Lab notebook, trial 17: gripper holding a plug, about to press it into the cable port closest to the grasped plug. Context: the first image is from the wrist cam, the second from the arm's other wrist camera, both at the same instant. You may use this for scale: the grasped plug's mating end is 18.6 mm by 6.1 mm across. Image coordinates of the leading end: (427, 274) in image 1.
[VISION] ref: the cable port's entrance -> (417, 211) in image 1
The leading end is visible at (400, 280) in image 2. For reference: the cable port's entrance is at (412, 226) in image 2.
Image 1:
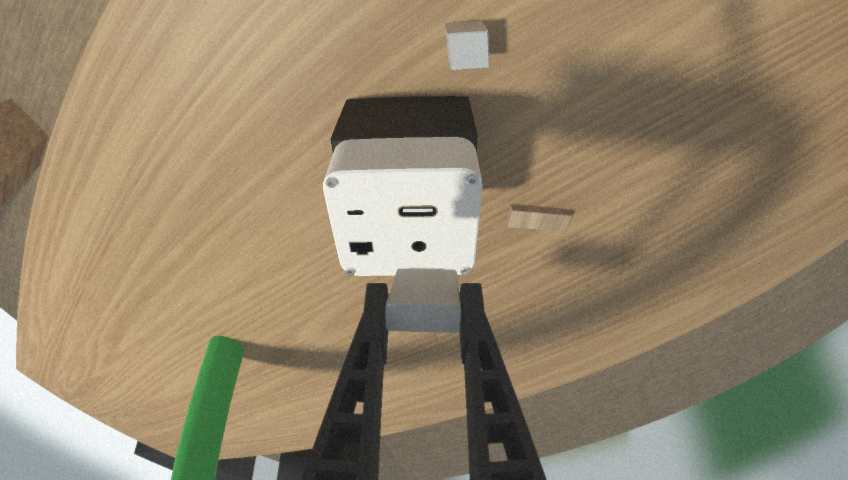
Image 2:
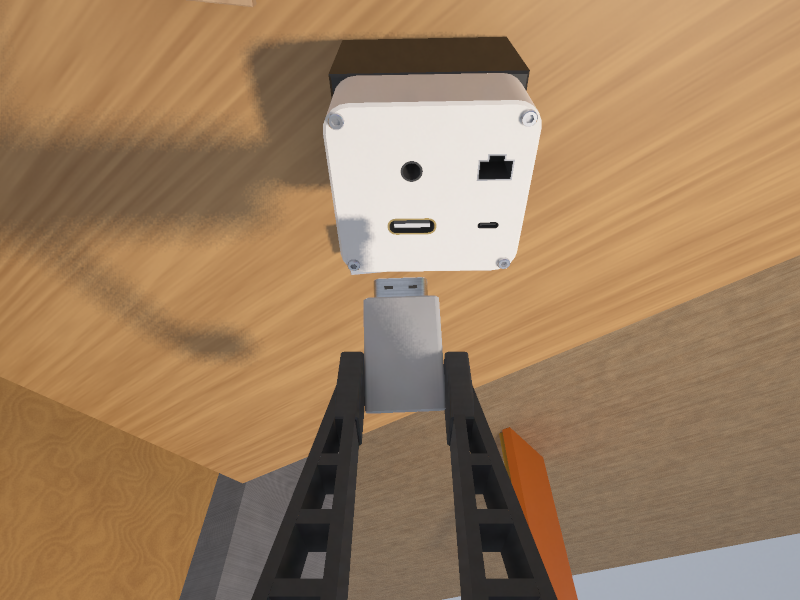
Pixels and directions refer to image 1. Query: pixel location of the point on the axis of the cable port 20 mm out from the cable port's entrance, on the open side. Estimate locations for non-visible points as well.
(417, 238)
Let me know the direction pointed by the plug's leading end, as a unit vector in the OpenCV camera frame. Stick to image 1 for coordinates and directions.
[0.04, -0.26, 0.97]
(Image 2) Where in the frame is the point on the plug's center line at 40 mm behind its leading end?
(405, 397)
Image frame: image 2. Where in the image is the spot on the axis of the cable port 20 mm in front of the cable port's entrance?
(412, 255)
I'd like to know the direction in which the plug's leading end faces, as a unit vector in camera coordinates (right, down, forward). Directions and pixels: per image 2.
[-0.04, -0.95, 0.31]
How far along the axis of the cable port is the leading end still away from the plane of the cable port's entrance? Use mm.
38.8 mm
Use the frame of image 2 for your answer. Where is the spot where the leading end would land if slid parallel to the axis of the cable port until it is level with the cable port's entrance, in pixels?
(400, 219)
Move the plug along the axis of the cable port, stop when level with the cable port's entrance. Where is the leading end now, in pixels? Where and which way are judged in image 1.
(426, 216)
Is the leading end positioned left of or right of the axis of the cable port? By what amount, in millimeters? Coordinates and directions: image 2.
Left, 4.6 mm
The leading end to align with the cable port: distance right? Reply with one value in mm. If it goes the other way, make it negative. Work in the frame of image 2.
4.6
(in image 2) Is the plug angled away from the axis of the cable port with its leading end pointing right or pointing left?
Left
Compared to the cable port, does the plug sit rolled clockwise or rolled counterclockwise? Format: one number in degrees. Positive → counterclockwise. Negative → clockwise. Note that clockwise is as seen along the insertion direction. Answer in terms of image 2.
-1
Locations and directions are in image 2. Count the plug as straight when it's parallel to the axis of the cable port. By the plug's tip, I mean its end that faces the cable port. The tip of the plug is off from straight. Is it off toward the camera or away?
toward
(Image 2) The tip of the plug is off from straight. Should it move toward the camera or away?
away
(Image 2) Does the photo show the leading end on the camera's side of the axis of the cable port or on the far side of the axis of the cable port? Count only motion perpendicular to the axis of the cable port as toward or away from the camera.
Camera's side
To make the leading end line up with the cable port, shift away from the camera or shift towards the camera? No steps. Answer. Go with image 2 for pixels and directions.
Away
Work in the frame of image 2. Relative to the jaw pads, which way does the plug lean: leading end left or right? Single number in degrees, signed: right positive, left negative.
-2
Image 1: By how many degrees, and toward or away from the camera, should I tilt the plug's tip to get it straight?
29 degrees, toward the camera.
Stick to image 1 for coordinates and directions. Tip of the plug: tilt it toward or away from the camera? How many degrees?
Toward, 29°
